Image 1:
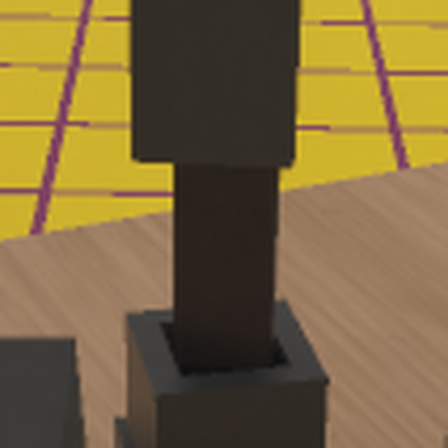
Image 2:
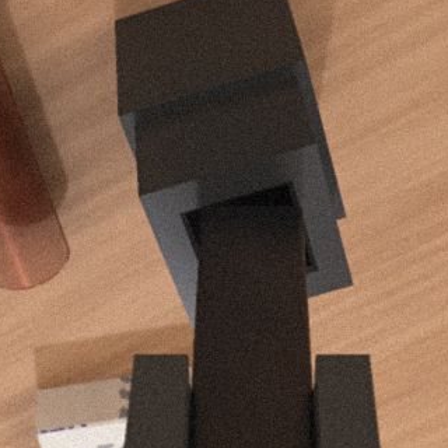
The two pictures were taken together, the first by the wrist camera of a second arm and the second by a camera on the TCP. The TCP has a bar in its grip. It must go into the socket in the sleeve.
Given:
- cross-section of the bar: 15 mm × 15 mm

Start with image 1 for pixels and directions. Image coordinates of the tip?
(225, 339)

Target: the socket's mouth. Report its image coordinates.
(223, 344)

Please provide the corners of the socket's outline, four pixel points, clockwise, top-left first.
(164, 325), (261, 316), (285, 363), (184, 373)

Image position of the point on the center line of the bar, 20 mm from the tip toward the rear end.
(227, 229)

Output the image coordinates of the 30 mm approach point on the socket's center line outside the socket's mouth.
(226, 166)

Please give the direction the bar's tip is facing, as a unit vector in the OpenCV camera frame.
[-0.03, 0.79, 0.61]

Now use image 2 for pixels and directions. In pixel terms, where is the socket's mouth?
(250, 243)

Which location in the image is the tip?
(251, 247)

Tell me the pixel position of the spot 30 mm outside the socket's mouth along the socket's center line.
(274, 374)

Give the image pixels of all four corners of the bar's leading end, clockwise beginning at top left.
(200, 205), (303, 205), (300, 287), (203, 287)

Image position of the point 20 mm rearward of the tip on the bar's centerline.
(251, 333)

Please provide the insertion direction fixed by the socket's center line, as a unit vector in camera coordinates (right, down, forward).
[-0.10, -0.68, 0.72]

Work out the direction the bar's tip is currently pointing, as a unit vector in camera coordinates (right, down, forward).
[0.00, -0.69, 0.72]

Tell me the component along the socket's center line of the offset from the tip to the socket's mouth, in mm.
1

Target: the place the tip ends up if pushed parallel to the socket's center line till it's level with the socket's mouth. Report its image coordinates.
(251, 244)

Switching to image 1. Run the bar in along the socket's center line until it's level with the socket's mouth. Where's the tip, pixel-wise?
(225, 344)

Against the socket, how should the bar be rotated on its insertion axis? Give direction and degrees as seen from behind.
Anticlockwise 15°

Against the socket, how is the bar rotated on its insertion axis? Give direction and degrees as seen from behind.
Clockwise 15°

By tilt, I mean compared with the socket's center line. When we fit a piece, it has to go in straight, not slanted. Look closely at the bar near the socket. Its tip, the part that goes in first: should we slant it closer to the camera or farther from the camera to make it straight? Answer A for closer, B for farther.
A

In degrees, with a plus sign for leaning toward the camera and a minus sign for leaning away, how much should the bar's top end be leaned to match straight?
-6°
